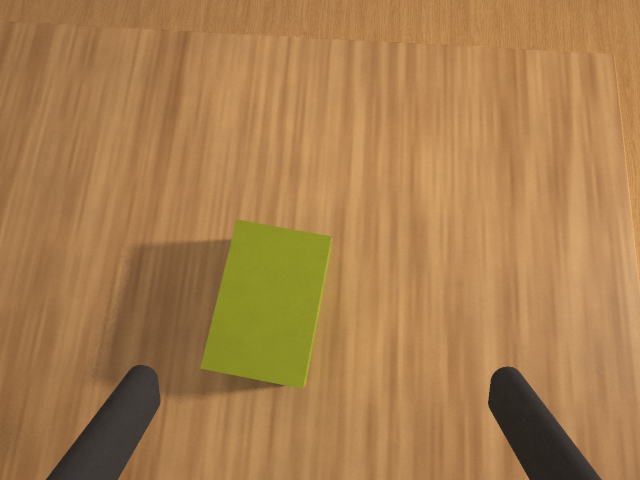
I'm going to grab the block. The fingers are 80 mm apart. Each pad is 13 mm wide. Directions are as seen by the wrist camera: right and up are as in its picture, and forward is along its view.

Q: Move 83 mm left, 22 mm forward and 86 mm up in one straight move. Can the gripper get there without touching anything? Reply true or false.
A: true

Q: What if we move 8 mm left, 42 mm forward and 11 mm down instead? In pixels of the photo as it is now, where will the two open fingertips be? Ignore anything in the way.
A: (181, 377) and (416, 378)

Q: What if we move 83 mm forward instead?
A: (230, 322) and (414, 322)

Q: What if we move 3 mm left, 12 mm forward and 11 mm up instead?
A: (167, 330) and (459, 331)

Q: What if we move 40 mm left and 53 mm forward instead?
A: (103, 337) and (321, 338)

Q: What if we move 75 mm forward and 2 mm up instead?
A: (225, 322) and (418, 322)

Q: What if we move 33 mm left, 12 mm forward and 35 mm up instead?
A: (55, 243) and (347, 244)
